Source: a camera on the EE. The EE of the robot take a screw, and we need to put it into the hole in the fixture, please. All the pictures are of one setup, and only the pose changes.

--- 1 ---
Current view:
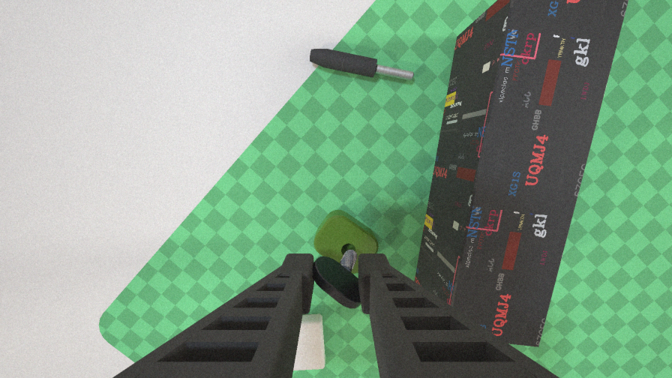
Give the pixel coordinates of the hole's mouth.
[348, 250]
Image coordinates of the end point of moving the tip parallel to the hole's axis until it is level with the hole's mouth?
[350, 248]
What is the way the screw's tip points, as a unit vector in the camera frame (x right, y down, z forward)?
[0.25, -0.18, 0.95]

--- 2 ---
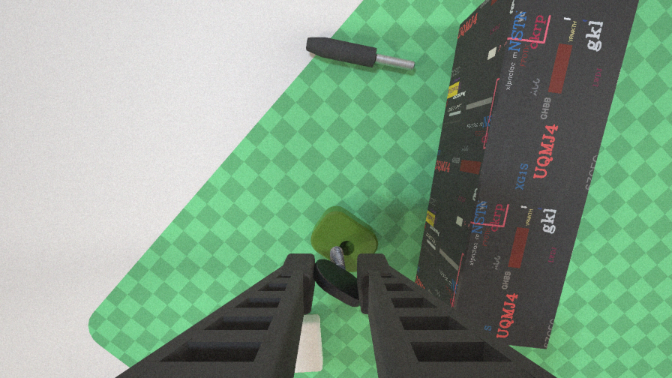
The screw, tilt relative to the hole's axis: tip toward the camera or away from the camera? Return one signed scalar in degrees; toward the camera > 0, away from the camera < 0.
6
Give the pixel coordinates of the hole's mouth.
[346, 248]
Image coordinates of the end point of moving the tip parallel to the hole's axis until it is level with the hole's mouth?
[336, 249]
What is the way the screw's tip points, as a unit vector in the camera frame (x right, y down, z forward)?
[-0.04, -0.26, 0.96]
